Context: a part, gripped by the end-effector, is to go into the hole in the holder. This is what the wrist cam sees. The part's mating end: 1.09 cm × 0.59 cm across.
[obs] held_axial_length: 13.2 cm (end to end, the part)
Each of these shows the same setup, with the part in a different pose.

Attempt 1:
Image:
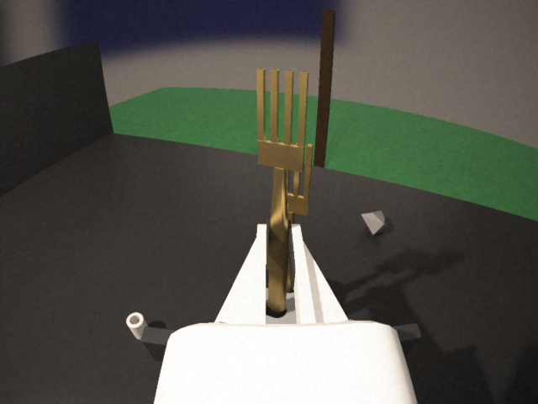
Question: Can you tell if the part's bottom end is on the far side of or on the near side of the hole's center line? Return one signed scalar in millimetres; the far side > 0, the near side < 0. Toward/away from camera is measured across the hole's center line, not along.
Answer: -0.8

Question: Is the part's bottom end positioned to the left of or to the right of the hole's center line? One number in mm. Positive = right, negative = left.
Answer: 2.0

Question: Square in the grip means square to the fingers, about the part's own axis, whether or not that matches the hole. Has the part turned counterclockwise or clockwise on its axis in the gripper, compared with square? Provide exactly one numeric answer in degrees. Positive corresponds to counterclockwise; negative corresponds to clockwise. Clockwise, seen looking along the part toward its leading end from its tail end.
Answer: -24

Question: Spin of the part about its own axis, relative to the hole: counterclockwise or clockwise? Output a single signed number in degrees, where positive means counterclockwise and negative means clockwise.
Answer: 0

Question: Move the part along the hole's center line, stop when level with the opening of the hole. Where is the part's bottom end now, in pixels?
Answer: (276, 309)

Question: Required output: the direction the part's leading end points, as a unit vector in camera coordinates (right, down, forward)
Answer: [0.00, 0.83, 0.55]

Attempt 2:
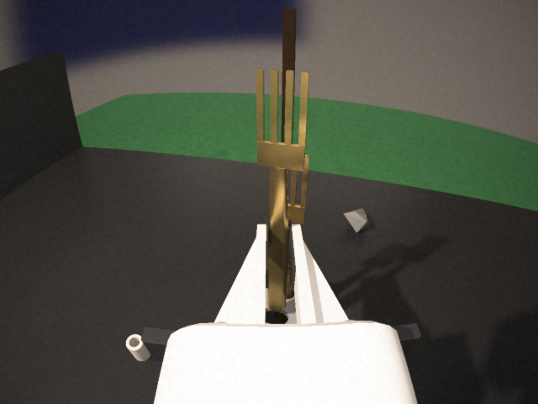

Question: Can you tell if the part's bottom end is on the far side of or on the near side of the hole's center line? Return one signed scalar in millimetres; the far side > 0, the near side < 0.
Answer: 1.5

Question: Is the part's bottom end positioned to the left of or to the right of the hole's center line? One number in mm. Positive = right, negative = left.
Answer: 0.8

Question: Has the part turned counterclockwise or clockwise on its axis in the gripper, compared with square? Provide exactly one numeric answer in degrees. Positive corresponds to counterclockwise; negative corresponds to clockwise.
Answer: -16

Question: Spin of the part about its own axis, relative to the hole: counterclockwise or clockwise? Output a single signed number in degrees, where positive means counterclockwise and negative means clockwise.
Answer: 0

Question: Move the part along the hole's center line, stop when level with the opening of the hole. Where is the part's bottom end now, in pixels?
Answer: (276, 314)

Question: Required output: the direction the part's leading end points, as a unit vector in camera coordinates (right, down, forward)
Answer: [0.00, 0.83, 0.55]

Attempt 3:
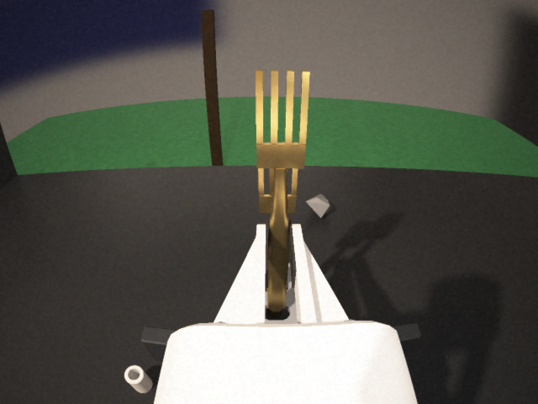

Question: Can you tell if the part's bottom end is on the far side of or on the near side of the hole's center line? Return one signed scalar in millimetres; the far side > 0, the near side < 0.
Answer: 1.8

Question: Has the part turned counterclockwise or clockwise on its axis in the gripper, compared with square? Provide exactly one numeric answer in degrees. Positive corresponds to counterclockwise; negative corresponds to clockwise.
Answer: 0

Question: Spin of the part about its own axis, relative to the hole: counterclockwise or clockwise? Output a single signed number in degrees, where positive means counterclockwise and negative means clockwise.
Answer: 0

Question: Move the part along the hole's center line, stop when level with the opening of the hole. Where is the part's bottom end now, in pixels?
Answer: (276, 309)

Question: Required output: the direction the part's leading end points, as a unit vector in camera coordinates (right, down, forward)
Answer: [0.00, 0.83, 0.55]

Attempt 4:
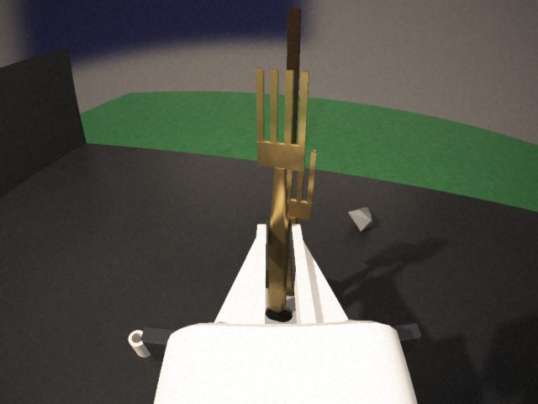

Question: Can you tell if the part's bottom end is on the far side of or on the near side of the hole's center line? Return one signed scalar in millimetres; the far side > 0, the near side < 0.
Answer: 0.5

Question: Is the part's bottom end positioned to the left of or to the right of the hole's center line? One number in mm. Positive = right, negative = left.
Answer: -1.7

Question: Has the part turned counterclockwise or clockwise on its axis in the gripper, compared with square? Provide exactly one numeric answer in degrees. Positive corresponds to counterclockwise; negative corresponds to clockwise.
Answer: -17

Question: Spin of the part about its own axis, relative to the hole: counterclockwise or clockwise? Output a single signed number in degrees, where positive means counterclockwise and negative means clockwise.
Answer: 0

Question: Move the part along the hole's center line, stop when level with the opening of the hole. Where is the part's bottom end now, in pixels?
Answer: (276, 312)

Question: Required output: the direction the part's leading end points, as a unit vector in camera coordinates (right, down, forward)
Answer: [0.00, 0.83, 0.55]

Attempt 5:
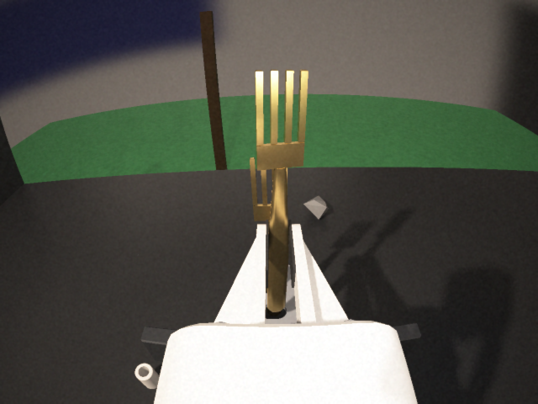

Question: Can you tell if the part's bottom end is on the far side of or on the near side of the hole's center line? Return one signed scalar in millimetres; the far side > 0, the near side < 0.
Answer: -6.4

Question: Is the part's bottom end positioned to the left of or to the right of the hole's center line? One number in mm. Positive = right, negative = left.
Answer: 1.7

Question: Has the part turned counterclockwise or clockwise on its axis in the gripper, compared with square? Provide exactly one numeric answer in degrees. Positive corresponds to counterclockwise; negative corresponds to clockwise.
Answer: 12

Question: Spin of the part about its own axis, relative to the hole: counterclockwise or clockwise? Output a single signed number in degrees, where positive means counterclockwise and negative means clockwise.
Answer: 12

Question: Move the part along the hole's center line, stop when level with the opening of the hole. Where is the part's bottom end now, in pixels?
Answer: (276, 319)

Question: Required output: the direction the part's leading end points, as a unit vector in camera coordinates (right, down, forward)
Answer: [0.00, 0.83, 0.55]

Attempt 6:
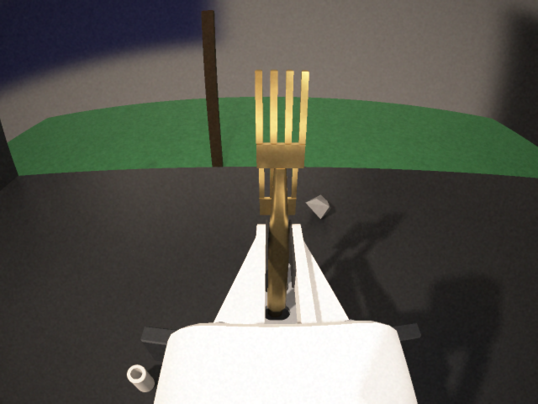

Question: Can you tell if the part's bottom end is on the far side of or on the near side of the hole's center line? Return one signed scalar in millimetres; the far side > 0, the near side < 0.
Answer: 0.0

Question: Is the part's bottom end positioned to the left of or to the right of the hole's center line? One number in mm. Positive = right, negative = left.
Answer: 0.0

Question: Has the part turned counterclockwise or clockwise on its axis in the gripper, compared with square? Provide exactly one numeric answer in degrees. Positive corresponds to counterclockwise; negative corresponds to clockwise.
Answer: 0

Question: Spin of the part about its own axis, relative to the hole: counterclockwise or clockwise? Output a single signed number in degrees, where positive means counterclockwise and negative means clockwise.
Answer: 0

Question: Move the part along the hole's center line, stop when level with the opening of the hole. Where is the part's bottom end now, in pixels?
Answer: (276, 312)

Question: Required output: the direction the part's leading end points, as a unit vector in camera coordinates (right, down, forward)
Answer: [0.00, 0.83, 0.55]
